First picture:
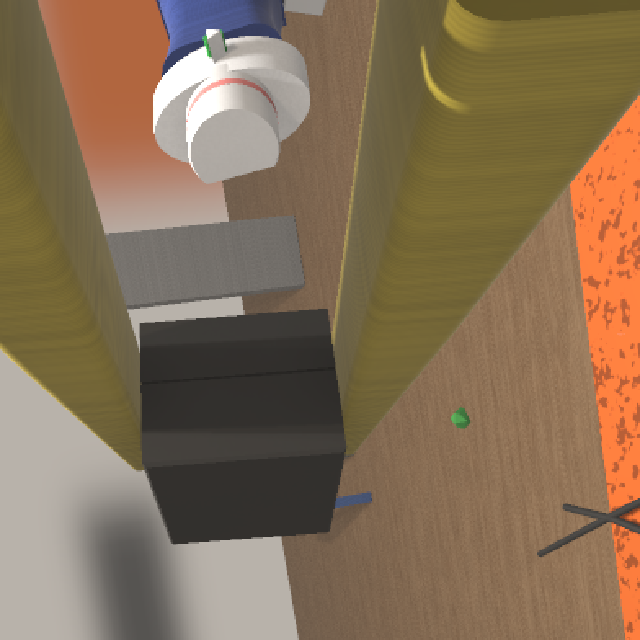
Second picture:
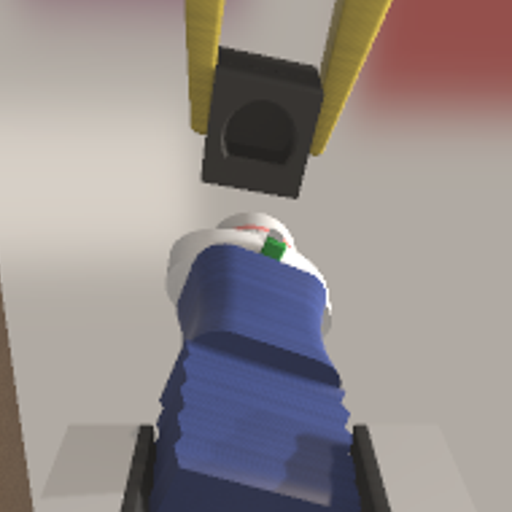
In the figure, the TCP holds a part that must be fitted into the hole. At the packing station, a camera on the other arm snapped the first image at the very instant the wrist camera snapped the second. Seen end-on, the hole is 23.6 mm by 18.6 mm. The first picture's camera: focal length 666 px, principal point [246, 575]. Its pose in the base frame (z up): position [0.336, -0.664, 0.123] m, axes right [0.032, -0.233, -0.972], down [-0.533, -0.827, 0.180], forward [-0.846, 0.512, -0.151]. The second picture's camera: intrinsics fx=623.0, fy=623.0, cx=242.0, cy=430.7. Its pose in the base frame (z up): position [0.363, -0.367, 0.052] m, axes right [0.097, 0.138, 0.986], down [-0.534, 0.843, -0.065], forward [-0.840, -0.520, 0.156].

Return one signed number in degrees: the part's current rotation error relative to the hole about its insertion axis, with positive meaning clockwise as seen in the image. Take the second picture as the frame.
12
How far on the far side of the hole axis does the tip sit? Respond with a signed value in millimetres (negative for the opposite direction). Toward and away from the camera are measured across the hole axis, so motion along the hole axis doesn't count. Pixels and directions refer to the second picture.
+2
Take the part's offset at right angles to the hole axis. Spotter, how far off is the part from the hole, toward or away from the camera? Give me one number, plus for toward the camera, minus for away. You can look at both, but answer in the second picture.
-2 mm
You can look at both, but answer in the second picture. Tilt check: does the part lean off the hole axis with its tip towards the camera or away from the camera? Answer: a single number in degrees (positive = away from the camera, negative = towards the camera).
0
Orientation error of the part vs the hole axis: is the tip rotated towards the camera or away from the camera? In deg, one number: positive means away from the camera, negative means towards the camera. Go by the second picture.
0
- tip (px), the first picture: [234, 153]
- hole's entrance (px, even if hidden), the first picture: [238, 374]
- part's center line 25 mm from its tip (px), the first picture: [228, 85]
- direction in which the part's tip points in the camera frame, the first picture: [0.07, 0.94, -0.35]
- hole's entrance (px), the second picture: [259, 140]
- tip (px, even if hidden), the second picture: [249, 252]
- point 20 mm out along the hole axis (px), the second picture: [260, 165]
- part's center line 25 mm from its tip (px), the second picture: [250, 308]
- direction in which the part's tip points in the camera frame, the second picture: [0.00, -0.72, 0.70]
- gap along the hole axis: 68 mm
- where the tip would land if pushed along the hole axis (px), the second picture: [248, 147]
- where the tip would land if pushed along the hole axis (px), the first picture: [253, 381]
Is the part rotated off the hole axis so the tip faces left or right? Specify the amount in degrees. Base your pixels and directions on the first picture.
0°
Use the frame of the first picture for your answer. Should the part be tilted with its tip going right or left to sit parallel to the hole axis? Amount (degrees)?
0°
